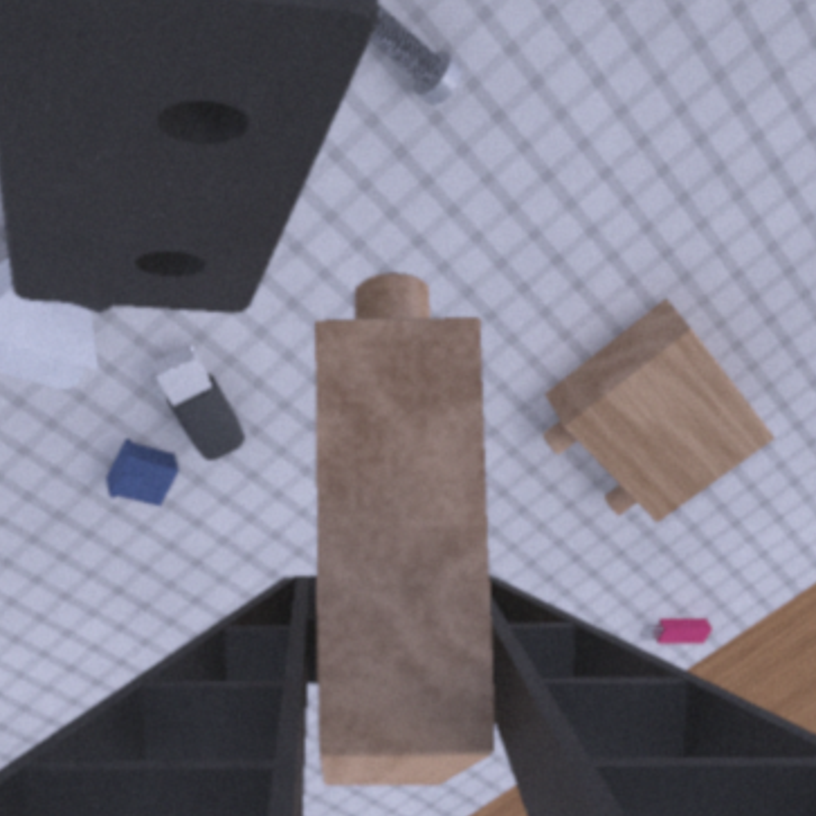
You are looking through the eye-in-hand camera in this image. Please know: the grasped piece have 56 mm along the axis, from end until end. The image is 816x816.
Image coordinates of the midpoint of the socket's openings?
(184,203)
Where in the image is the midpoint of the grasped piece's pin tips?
(384,353)
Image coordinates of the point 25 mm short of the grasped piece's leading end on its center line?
(387,536)
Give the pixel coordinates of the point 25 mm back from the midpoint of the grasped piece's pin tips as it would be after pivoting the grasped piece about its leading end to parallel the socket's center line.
(383,539)
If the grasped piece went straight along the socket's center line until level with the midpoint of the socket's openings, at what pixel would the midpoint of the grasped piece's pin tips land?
(384,267)
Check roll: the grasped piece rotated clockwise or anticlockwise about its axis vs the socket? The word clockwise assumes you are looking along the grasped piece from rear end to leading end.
anticlockwise
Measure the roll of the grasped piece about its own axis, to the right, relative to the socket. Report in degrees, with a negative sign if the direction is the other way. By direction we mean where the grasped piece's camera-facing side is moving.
-11.7
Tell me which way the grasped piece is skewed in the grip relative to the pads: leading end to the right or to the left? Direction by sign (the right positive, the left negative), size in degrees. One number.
0.0
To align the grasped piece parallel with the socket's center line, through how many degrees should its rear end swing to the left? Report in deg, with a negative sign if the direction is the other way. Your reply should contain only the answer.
0.8
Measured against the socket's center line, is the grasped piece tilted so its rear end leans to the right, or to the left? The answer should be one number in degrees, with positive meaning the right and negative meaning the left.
0.8
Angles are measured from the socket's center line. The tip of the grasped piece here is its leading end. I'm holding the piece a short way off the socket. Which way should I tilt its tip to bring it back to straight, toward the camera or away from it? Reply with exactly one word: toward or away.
toward
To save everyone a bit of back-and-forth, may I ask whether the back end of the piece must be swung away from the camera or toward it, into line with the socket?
Away
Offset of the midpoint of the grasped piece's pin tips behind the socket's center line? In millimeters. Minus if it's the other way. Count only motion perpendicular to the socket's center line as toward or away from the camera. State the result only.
20.9
